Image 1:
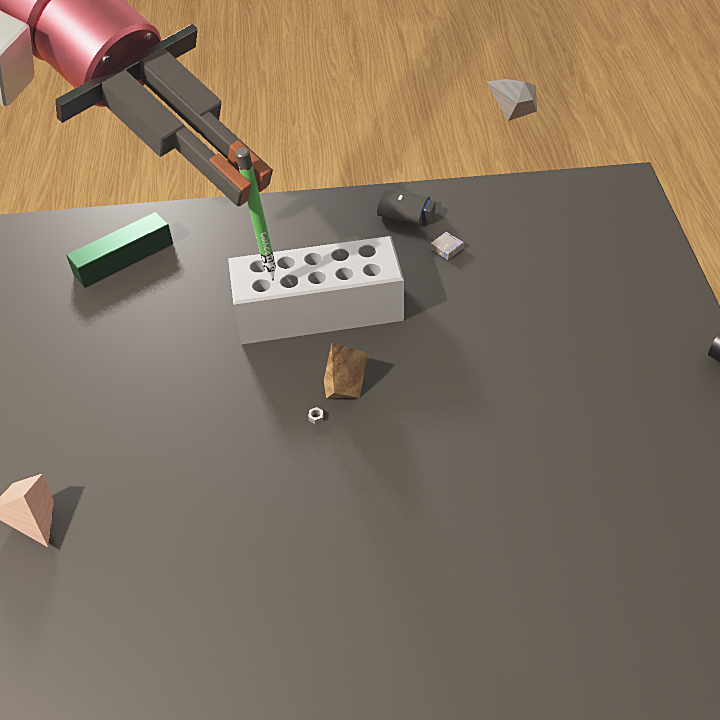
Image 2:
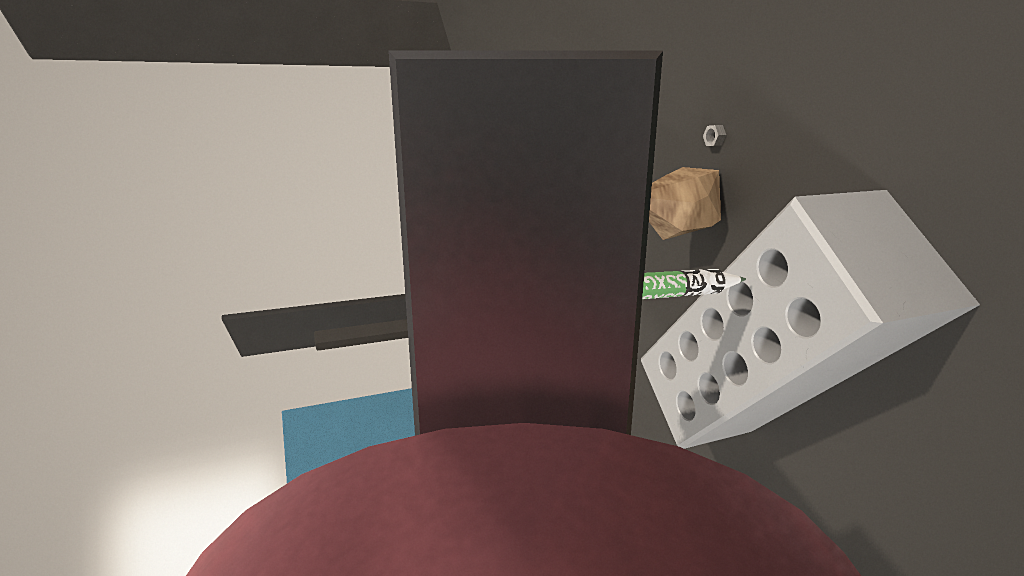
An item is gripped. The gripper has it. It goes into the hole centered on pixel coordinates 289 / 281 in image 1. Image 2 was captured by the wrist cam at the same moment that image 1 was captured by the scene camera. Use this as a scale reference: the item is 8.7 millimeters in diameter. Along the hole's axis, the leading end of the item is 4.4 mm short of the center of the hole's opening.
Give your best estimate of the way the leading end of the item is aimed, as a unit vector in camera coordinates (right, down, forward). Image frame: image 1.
[0.09, 0.62, 0.78]
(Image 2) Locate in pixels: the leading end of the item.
(745, 279)
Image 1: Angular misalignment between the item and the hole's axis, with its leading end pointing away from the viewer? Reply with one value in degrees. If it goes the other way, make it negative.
1
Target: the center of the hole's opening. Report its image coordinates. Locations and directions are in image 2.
(739, 298)
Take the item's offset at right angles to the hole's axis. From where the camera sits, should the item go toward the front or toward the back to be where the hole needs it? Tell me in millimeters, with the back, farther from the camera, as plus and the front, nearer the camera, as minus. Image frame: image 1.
+2.0 mm
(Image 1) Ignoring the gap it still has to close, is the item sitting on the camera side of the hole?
Yes
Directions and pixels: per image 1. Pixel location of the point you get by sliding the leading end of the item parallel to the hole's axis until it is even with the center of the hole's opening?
(273, 285)
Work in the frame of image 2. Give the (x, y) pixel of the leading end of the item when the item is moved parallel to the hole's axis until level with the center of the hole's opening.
(754, 277)
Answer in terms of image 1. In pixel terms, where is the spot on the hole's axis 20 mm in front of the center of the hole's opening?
(286, 260)
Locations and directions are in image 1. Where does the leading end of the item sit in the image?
(273, 280)
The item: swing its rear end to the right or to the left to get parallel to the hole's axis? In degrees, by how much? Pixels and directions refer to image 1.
4° right
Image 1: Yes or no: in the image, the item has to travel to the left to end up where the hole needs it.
No
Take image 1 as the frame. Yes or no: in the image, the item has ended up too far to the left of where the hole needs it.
Yes
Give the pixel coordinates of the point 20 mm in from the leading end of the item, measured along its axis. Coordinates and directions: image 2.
(700, 282)
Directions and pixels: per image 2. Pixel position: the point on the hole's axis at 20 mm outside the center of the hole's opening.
(695, 304)
